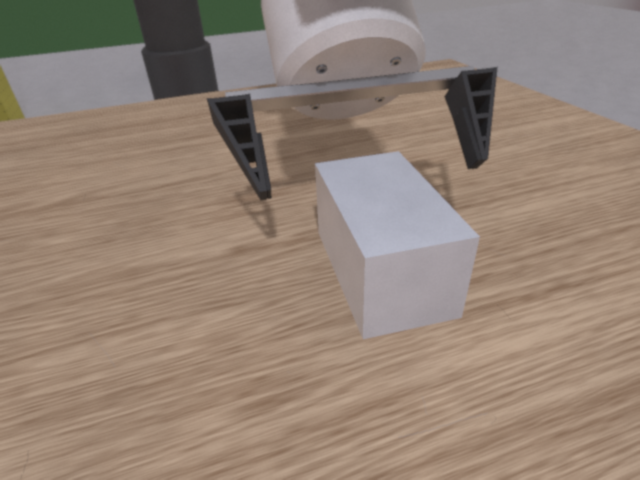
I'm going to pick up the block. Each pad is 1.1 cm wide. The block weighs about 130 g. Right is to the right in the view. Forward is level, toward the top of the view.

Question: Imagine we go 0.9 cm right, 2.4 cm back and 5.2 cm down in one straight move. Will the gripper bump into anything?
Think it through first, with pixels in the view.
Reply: Path of the gripper's tip: (376, 179) to (396, 300)
Height above the table: 4.2 cm to -1.0 cm
After 2.7 cm, the body of the gripper hits the block at (398, 151).
Answer: Yes.
